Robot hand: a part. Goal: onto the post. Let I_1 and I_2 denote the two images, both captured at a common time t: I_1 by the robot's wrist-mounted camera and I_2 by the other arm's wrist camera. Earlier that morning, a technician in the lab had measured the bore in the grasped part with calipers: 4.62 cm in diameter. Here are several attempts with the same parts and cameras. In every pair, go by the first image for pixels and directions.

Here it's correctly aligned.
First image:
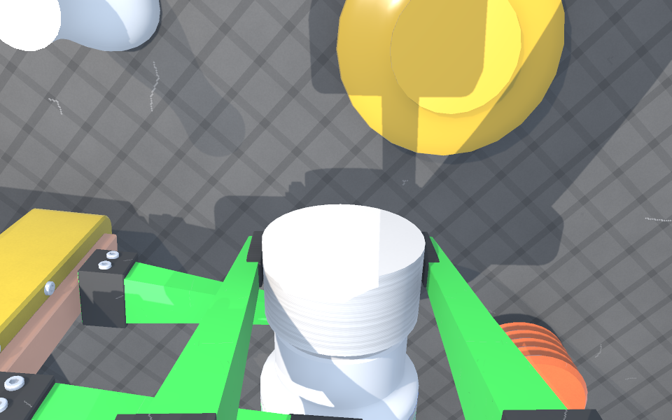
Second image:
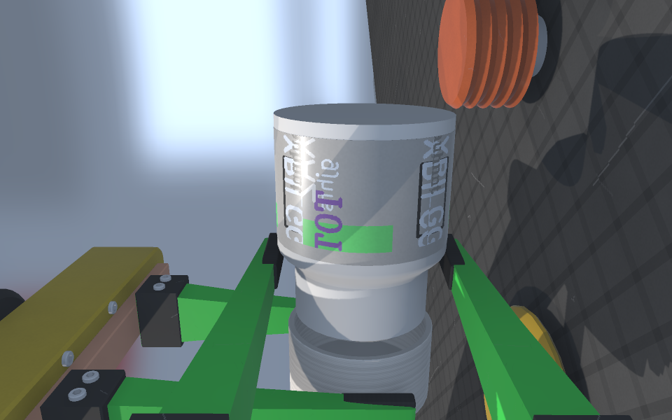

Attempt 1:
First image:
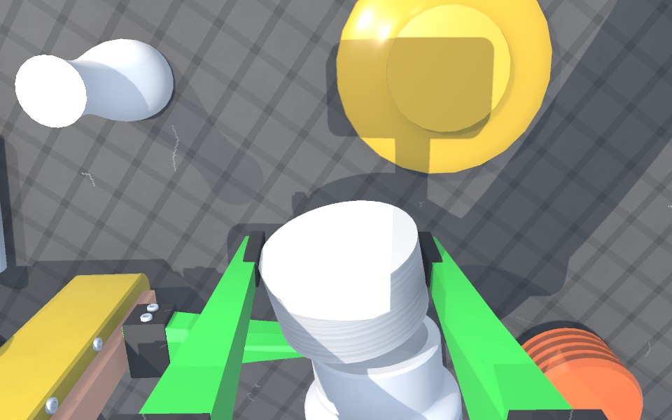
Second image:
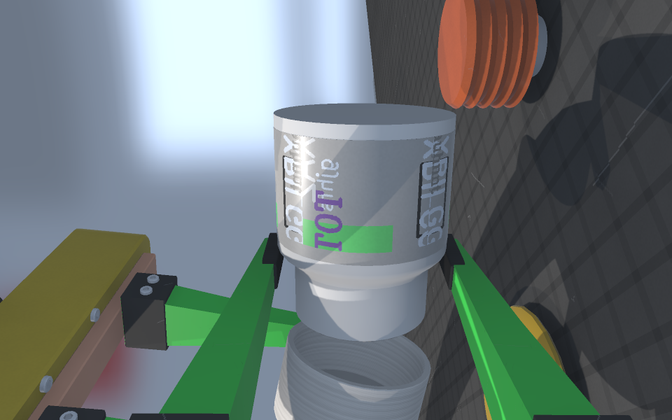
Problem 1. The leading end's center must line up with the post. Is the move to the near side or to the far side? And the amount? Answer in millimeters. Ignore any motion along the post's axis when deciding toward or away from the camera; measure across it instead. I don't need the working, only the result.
0 mm
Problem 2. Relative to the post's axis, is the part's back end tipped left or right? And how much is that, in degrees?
6° left
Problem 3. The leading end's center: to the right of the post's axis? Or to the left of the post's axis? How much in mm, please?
6 mm left
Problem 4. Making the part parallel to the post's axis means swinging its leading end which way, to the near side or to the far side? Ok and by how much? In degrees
11° to the near side
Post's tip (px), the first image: [373, 335]
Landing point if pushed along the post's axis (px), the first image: [357, 337]

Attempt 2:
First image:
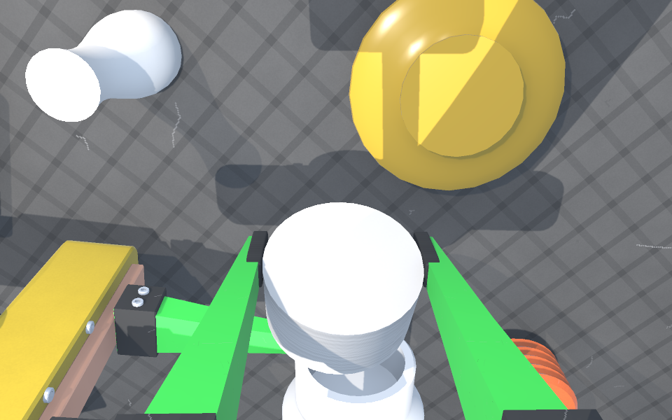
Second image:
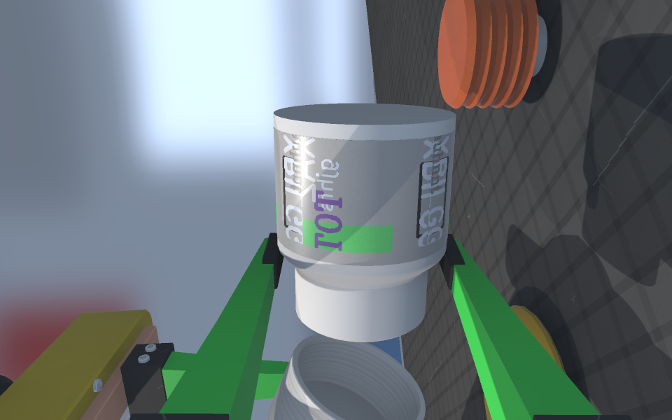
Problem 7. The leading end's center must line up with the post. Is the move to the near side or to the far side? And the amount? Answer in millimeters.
0 mm
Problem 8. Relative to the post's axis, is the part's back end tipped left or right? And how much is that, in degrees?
3° right
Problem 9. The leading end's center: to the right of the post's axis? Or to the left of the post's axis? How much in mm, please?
7 mm left
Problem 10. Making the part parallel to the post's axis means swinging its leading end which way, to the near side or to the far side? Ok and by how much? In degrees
21° to the near side
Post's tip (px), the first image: [355, 357]
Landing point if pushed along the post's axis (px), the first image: [337, 357]
